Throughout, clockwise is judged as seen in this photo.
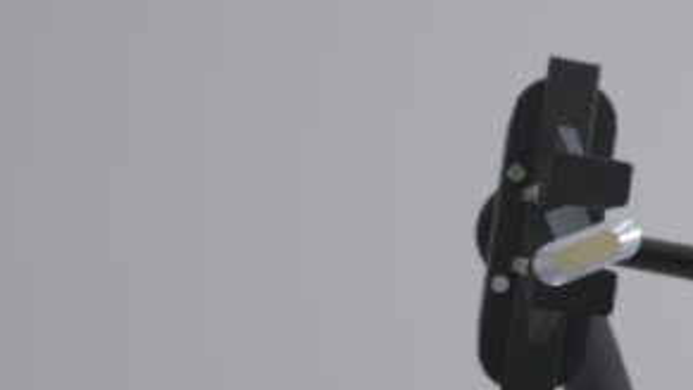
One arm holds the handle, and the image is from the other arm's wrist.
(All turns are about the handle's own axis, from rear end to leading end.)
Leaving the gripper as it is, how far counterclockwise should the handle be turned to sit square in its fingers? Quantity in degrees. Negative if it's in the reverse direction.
-30

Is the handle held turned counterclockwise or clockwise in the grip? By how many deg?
30° counterclockwise
